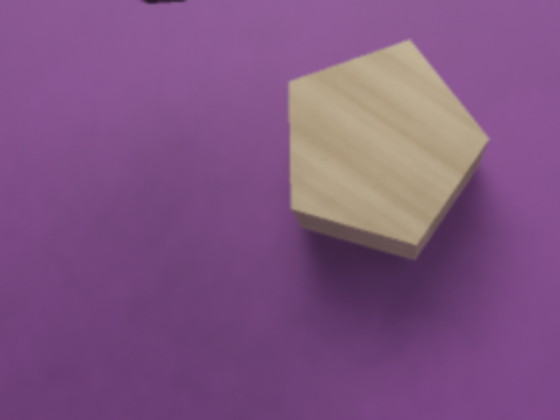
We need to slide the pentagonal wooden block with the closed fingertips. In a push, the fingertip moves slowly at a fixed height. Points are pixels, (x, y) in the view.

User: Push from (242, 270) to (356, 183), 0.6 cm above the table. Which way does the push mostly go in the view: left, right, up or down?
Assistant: right

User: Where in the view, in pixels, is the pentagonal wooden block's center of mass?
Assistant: (380, 155)

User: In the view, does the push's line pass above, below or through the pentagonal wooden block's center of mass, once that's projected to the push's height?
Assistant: Through it

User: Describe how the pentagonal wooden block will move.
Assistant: It slides along with almost no turn.
